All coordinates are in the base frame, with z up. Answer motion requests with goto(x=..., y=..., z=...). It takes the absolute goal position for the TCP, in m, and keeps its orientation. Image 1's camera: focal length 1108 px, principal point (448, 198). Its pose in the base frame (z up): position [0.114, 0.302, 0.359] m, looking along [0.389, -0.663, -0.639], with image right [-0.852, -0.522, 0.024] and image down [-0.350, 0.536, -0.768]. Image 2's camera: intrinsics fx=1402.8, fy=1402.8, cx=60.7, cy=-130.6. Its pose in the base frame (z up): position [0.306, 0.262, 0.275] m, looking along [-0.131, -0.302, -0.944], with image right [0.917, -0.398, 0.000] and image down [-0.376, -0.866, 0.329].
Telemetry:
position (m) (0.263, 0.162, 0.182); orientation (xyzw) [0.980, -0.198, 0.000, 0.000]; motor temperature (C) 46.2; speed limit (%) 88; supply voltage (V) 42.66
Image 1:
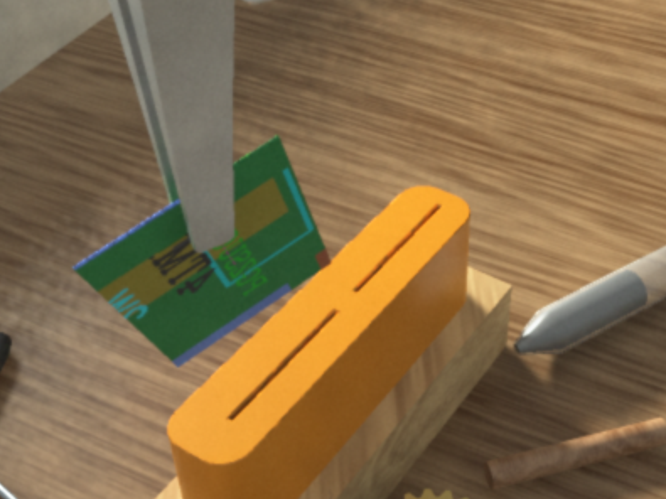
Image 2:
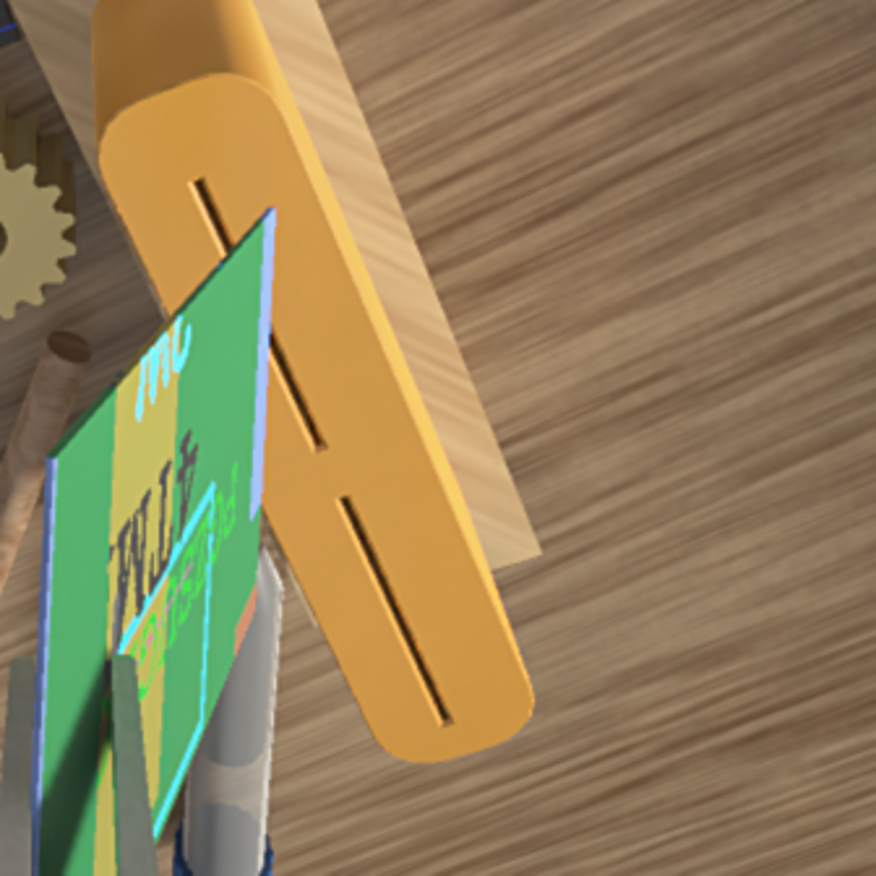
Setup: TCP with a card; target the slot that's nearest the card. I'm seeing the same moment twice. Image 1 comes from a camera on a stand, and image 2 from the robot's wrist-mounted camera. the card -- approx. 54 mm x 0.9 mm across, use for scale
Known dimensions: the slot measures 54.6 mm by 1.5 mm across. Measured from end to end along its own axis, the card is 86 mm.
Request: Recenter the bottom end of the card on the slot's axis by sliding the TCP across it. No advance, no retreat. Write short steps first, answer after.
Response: Now at (0.263, 0.162, 0.182)
Move by (0.000, -0.011, 0.000)
x: 0.263 + 0.000 = 0.263
y: 0.162 - 0.011 = 0.151
z: 0.182 + 0.000 = 0.182
Final answer: goto(x=0.263, y=0.151, z=0.182)
